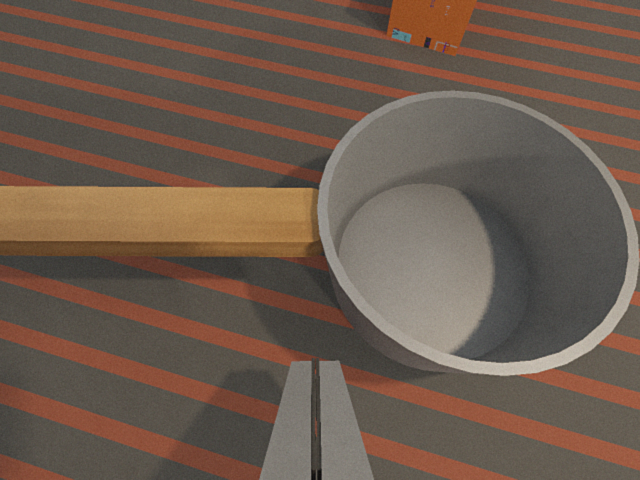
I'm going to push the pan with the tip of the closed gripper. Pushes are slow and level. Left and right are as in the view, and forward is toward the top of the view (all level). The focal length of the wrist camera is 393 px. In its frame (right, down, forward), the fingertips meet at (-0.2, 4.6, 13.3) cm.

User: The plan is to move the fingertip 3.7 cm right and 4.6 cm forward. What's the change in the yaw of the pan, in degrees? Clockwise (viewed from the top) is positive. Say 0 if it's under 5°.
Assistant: 0

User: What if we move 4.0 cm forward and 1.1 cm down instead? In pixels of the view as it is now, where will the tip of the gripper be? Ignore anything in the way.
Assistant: (316, 273)
